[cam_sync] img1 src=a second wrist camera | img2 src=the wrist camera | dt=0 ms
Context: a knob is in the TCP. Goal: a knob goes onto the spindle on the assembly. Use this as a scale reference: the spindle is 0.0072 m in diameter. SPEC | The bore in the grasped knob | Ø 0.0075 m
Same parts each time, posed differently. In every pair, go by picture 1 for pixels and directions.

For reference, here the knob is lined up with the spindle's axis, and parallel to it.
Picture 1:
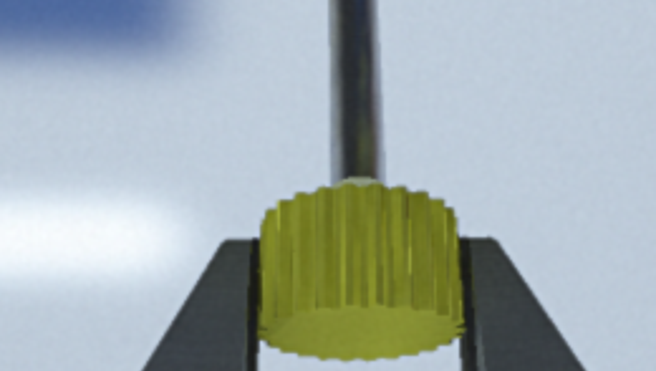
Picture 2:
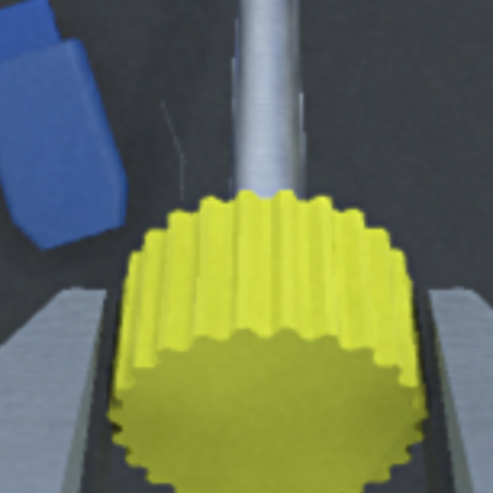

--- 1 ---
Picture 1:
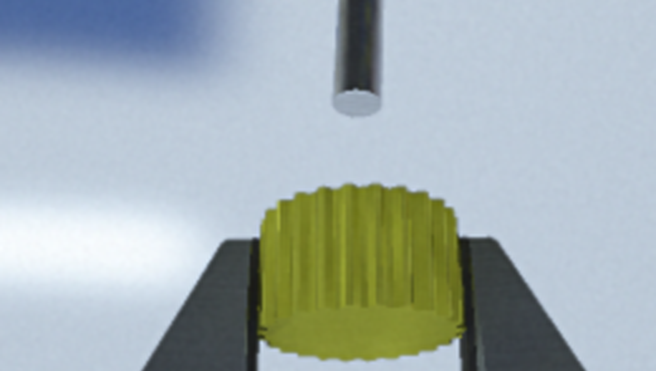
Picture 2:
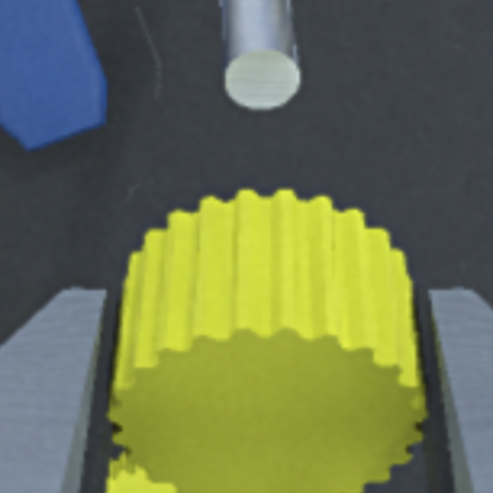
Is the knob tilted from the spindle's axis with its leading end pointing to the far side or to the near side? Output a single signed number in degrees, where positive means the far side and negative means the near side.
-1
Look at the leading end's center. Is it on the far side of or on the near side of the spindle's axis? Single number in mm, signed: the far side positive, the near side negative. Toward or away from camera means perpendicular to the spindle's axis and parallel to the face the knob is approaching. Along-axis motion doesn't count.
-6
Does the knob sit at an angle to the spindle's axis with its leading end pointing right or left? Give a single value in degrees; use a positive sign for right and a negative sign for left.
-3
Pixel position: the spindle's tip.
[357, 104]
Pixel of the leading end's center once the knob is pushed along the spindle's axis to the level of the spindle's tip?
[364, 79]

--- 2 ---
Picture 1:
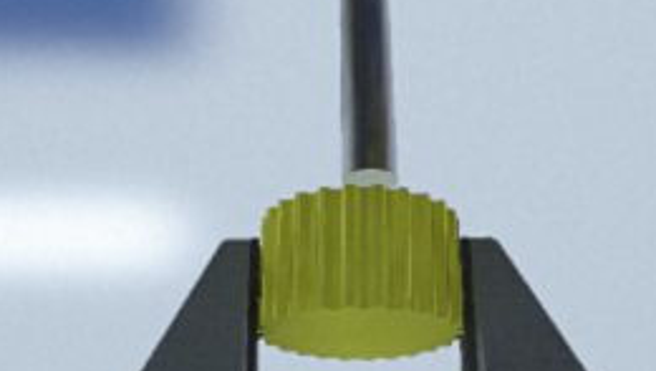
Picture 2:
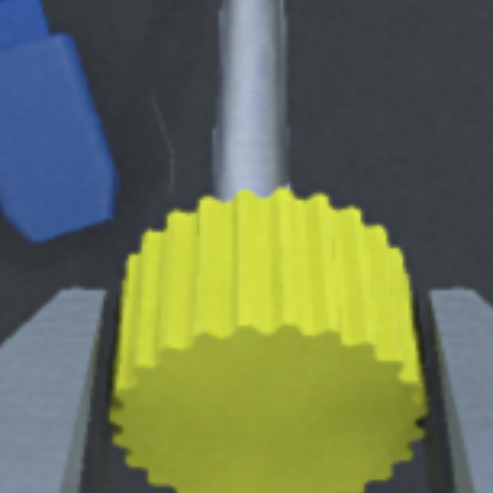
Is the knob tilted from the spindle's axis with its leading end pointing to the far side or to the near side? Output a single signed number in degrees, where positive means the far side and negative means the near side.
-1
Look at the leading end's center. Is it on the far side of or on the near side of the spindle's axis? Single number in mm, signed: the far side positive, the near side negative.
-1
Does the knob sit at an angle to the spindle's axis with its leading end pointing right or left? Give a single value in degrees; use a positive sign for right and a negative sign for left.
1
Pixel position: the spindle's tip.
[370, 182]
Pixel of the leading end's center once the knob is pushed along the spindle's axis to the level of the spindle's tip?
[359, 179]

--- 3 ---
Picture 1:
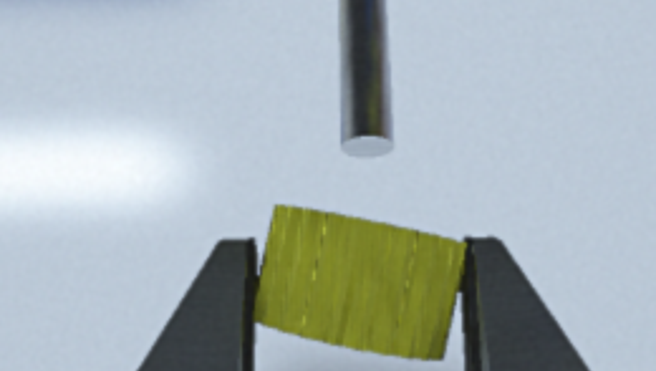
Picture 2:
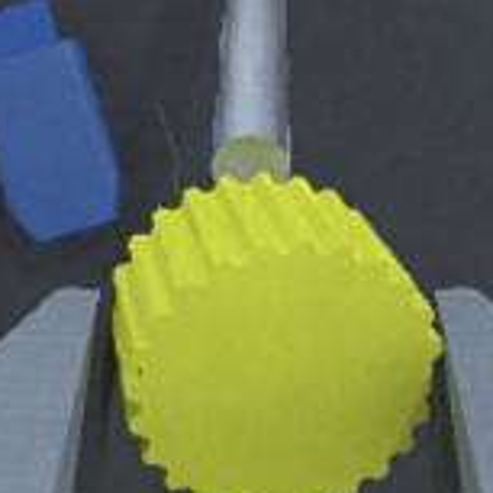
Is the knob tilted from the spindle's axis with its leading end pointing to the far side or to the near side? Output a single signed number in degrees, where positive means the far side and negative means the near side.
-15
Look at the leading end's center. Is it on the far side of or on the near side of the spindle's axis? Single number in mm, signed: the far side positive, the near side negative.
-5
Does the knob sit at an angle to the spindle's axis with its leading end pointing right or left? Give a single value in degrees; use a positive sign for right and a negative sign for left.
13
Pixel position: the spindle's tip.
[367, 147]
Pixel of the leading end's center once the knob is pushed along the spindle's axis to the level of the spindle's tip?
[368, 131]
